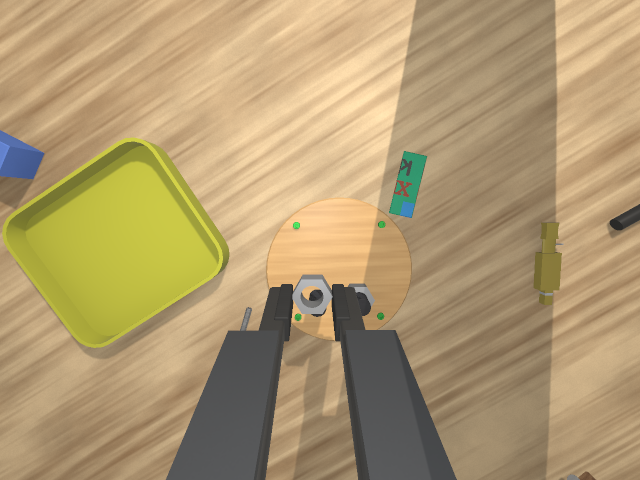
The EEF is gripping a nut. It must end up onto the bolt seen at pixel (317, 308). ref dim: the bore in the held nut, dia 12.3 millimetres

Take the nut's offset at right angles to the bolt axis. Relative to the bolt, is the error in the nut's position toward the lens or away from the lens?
Toward the lens

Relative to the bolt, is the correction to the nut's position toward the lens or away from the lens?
Away from the lens

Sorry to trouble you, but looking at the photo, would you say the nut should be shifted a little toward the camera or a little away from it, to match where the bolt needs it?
away

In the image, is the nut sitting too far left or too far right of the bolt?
Left

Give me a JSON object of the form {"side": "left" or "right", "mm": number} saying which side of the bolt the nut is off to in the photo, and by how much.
{"side": "left", "mm": 2.9}
